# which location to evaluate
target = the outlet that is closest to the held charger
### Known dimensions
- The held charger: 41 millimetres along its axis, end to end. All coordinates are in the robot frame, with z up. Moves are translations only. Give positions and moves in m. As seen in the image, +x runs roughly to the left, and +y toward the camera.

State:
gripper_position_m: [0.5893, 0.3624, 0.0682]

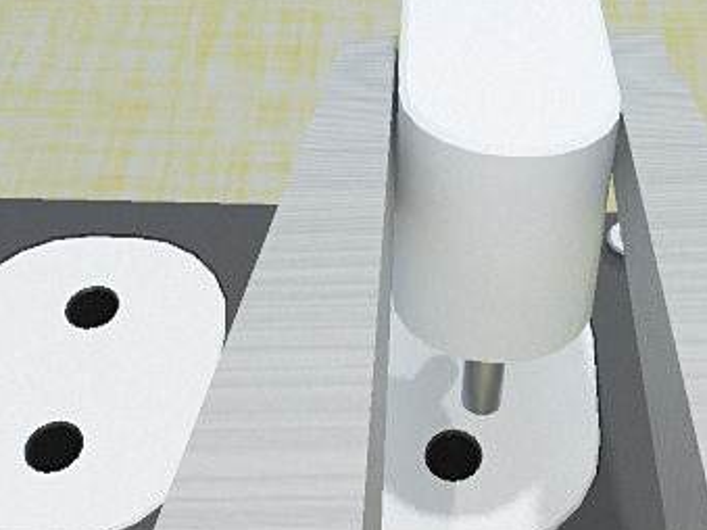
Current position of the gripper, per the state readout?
[0.5893, 0.3624, 0.0682]
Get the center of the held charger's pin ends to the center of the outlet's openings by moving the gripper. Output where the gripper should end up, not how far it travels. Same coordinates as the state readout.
[0.5918, 0.3621, 0.0593]
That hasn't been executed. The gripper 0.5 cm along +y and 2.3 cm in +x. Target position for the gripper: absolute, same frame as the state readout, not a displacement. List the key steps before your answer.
Now at [0.5893, 0.3624, 0.0682]
Move by [0.0230, 0.0050, 0.0000]
x: 0.5893 + 0.0230 = 0.6123
y: 0.3624 + 0.0050 = 0.3674
z: 0.0682 + 0.0000 = 0.0682
So: [0.6123, 0.3674, 0.0682]
